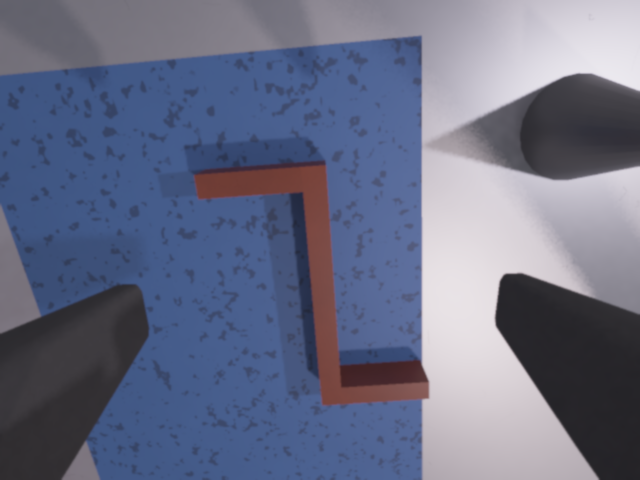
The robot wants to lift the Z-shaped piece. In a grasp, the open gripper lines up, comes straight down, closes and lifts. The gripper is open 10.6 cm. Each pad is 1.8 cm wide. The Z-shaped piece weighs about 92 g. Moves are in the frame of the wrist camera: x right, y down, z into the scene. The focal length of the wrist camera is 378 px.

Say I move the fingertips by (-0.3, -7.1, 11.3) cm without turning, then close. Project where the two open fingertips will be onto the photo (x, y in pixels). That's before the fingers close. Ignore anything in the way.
(226, 156) and (403, 151)

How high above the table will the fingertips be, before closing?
0.9 cm

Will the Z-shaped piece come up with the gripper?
No.

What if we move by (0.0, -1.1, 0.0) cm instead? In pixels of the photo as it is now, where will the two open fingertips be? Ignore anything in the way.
(146, 272) and (497, 262)

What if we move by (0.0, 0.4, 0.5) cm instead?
(153, 318) and (490, 309)

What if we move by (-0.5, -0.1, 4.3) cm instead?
(181, 288) and (436, 281)
